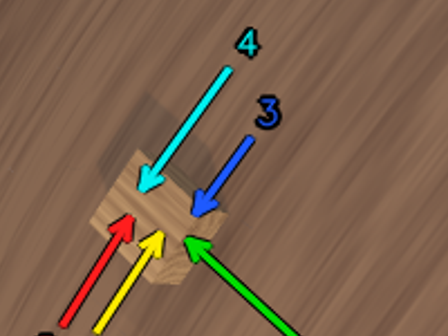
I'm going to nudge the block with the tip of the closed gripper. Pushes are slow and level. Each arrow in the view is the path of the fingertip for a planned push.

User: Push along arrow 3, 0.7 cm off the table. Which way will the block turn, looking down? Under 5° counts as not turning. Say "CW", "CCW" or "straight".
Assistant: CW
